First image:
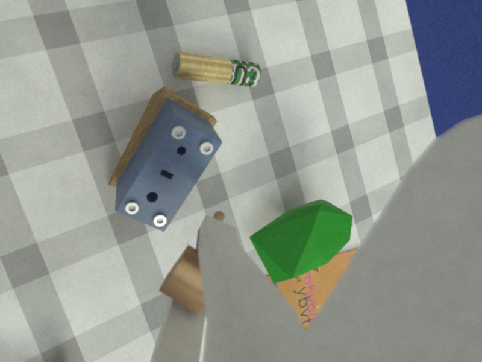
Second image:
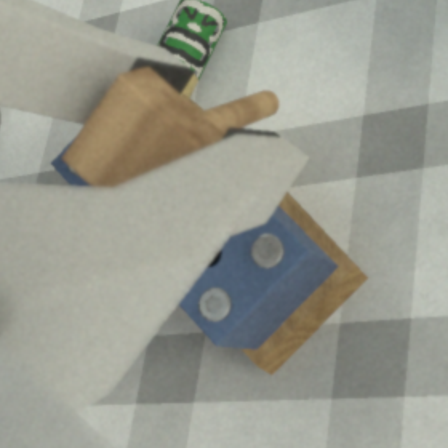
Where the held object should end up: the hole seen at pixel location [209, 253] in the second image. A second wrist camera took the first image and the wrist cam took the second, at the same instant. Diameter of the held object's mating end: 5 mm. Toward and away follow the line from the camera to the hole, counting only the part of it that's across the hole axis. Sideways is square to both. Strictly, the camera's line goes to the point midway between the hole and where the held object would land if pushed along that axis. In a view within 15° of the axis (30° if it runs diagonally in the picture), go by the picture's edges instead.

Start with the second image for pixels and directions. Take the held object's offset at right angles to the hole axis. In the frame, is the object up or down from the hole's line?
It's up from the line in the frame.
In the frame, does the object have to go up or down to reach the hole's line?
It has to go down in the frame.
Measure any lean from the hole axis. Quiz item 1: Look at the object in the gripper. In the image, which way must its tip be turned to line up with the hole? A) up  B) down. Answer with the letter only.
B
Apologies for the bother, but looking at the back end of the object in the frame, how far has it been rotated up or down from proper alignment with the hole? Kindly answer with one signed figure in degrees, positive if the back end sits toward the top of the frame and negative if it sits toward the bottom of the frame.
-21°
